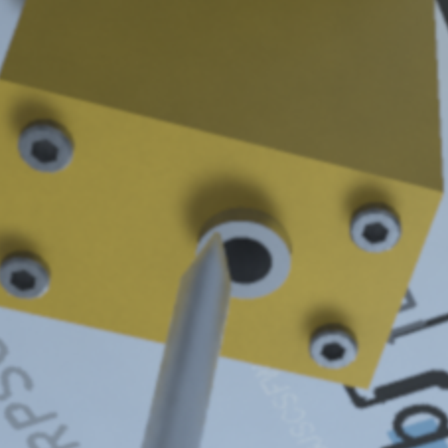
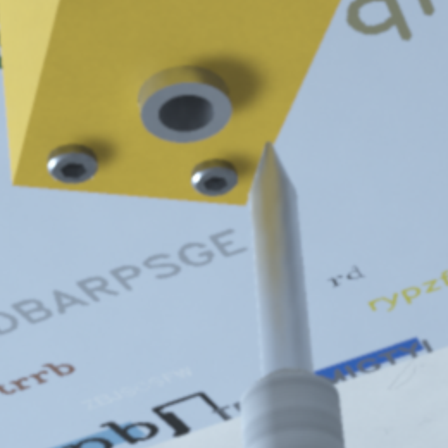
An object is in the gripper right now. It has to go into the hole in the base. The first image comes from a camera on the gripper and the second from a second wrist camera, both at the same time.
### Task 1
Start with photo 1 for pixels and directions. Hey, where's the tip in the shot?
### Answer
[217, 234]
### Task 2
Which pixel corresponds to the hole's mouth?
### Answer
[243, 260]
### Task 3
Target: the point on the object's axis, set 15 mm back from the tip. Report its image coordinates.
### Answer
[192, 347]
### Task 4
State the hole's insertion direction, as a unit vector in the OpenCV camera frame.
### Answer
[0.00, -0.69, 0.73]
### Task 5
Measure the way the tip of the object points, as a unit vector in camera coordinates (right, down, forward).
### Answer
[0.07, -0.75, 0.66]
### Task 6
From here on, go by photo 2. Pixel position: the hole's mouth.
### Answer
[186, 113]
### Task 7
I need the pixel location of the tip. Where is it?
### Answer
[268, 143]
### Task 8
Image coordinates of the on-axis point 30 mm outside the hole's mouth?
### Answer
[226, 348]
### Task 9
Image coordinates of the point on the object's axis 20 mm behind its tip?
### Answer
[281, 292]
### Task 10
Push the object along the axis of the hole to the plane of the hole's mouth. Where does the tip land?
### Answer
[259, 98]
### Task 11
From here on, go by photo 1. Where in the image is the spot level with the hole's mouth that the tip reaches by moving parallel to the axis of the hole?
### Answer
[222, 196]
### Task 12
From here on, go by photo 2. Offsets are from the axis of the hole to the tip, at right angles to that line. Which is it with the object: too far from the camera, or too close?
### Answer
Too close to the camera, 0.7 mm.
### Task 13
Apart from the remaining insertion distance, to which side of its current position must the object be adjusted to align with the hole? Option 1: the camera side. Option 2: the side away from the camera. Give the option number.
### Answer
2
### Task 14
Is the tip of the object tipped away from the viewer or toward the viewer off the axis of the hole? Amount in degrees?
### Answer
5° away
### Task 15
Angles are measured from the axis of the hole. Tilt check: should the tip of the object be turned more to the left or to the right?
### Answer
left
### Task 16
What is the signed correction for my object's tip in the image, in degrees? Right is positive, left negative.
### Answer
-5°
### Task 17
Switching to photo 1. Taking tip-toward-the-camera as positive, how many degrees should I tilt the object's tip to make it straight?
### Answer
-6 degrees
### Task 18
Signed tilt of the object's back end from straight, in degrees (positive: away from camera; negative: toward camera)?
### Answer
+6°
